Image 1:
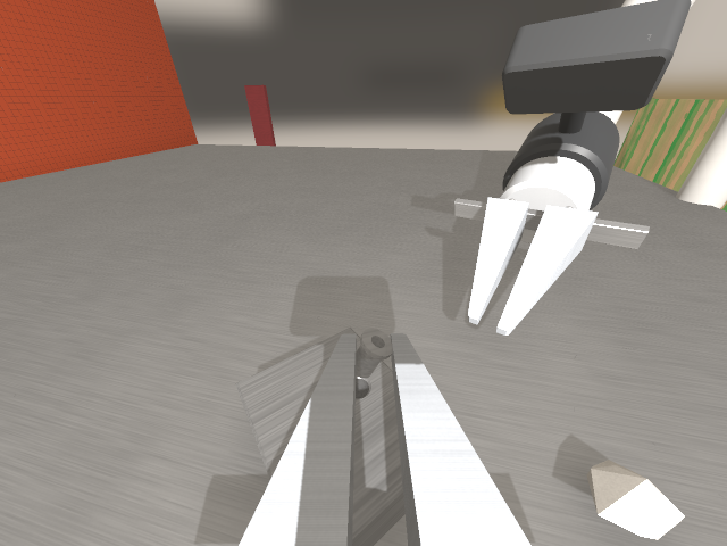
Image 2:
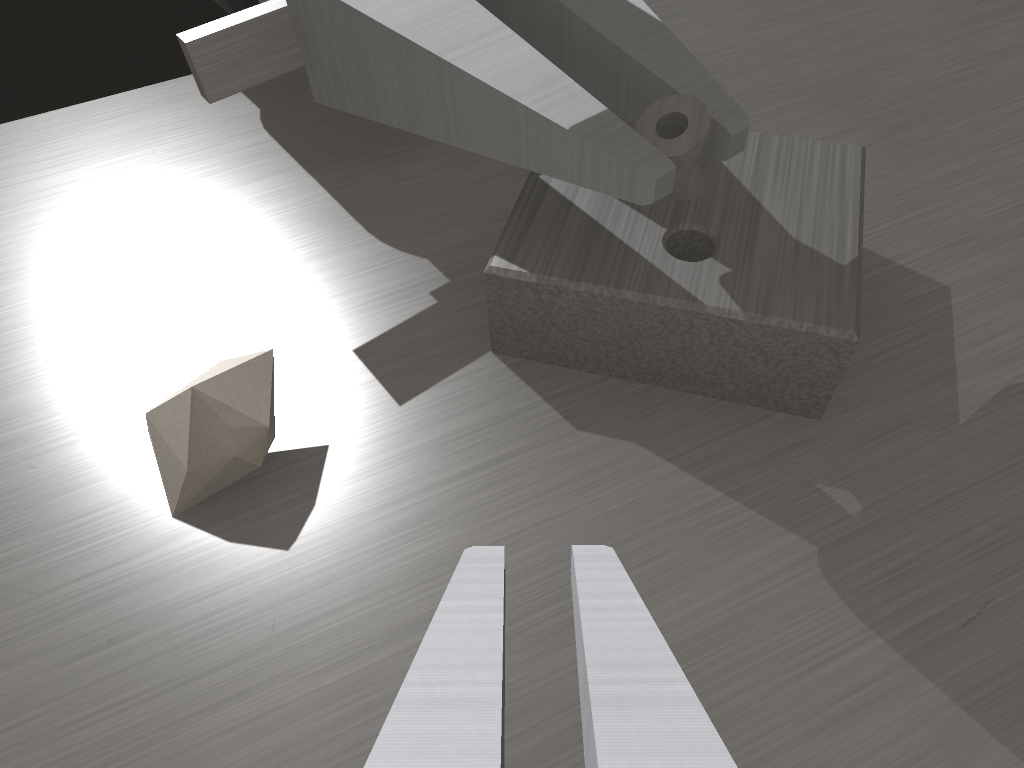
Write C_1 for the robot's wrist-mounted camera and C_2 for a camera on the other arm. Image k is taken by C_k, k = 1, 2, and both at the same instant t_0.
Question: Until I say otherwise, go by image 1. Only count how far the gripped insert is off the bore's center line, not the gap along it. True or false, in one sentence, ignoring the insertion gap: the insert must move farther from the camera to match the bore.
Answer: True, it must move farther from the camera.
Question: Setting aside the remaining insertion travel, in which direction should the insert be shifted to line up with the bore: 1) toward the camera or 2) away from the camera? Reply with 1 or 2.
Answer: 2
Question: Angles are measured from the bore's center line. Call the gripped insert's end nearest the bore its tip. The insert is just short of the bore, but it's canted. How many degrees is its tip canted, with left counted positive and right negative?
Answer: +25°
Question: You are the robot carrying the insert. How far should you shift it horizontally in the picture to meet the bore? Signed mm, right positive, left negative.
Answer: -1.7 mm
